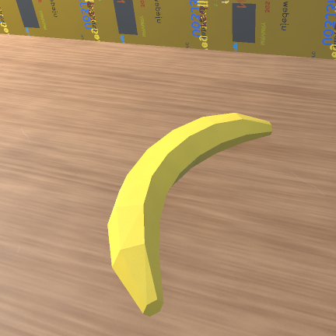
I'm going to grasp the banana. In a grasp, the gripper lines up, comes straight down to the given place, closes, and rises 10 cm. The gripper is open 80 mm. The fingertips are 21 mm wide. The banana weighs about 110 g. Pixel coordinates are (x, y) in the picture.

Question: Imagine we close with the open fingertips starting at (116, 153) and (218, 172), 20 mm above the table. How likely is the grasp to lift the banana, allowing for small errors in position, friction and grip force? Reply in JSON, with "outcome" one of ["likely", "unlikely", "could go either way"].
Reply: {"outcome": "could go either way"}
